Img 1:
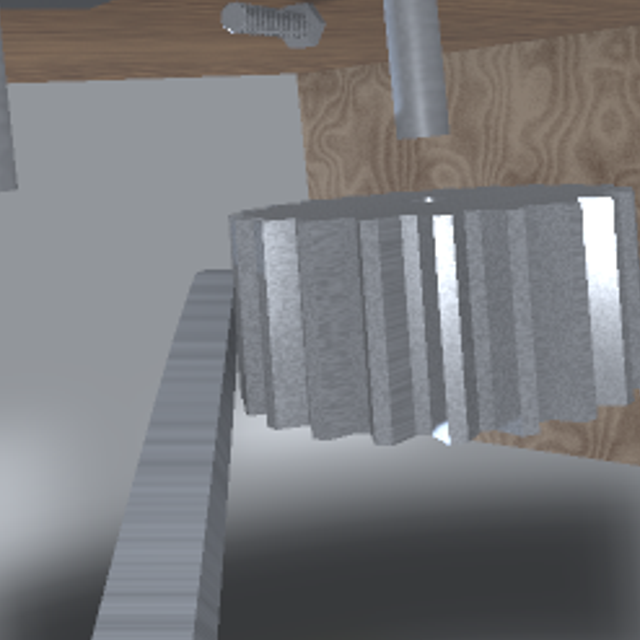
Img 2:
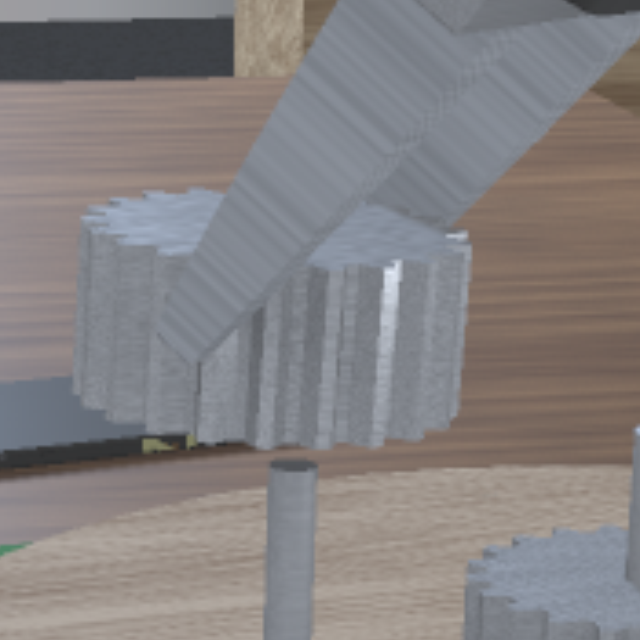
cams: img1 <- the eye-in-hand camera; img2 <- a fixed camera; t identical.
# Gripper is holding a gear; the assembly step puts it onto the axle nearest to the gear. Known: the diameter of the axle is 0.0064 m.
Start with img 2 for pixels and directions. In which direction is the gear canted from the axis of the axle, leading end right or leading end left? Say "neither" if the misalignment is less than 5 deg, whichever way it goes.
neither
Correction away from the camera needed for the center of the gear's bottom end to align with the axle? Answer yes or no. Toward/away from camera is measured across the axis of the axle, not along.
no
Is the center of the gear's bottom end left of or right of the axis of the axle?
left
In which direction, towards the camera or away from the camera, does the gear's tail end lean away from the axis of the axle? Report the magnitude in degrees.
away, 1 deg
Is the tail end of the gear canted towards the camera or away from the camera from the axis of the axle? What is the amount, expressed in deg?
away, 1 deg
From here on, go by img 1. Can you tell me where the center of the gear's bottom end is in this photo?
(428, 200)
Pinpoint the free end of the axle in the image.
(423, 136)
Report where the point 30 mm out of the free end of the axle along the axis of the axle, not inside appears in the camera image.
(447, 381)
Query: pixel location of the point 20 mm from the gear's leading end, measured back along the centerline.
(440, 358)
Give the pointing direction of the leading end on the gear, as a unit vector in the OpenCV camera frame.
[-0.07, -1.00, 0.01]
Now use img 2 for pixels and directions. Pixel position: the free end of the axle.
(293, 464)
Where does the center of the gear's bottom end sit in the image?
(264, 400)
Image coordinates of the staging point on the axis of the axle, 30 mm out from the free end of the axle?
(300, 236)
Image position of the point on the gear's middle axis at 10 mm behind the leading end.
(269, 324)
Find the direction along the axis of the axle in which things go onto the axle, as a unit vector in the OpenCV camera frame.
[-0.02, 0.93, 0.38]
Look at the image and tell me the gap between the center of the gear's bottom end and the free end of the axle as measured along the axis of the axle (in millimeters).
8 mm
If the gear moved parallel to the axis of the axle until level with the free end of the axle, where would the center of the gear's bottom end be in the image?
(263, 461)
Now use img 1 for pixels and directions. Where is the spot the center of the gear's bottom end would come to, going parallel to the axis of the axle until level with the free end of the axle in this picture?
(422, 135)
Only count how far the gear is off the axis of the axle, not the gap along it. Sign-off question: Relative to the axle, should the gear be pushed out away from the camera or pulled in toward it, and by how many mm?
In toward the camera, 4 mm
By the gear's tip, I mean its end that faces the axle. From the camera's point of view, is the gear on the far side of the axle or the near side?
The far side
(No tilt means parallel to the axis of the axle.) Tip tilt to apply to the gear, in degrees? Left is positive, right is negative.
+2°
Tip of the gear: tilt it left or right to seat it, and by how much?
Left by 2°
